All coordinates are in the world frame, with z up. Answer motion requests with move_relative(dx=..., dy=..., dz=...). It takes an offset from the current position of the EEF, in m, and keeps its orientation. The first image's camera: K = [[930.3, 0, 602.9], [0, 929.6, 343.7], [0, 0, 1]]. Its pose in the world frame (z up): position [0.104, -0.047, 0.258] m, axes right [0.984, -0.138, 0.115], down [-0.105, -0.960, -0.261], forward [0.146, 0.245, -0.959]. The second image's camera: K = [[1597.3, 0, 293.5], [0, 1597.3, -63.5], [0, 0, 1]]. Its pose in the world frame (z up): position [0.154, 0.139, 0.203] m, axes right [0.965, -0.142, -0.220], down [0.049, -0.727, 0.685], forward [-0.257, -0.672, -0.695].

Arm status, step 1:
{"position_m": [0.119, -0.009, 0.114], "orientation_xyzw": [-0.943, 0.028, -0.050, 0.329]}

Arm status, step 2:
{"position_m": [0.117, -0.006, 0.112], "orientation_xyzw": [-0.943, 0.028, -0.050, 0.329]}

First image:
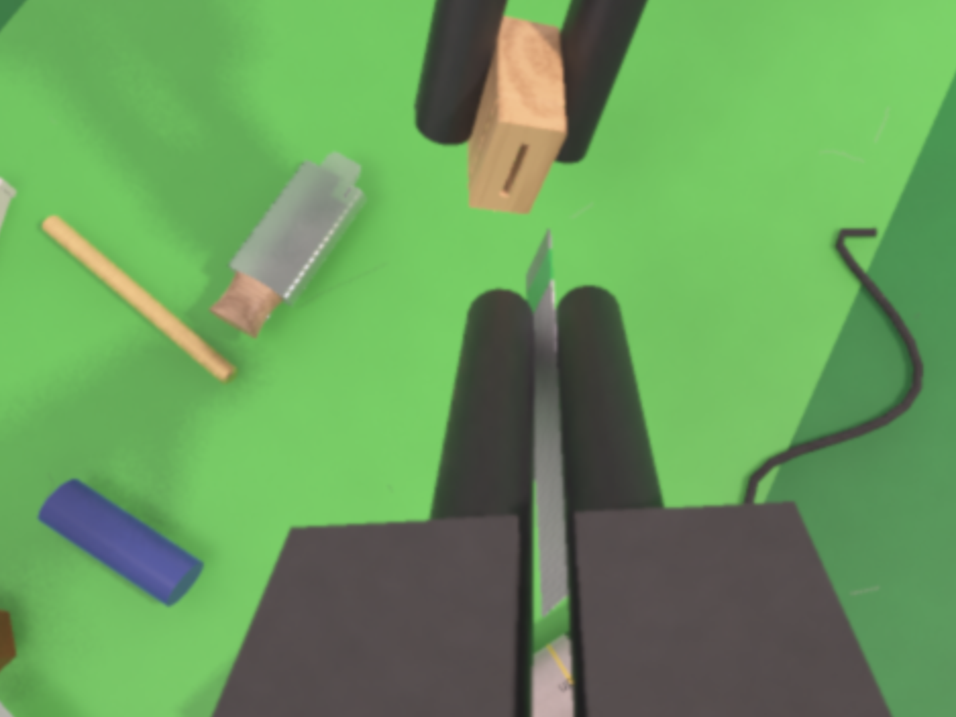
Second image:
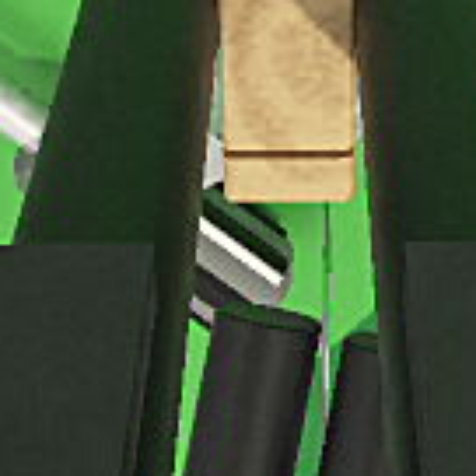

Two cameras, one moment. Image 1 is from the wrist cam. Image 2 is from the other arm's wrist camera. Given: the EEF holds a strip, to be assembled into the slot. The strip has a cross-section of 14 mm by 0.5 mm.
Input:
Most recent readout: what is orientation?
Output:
[-0.943, 0.028, -0.050, 0.329]

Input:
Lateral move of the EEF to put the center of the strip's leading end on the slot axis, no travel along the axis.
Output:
move_relative(dx=-0.003, dy=0.001, dz=0.001)

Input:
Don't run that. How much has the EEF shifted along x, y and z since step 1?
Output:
[-0.002, 0.003, -0.002]
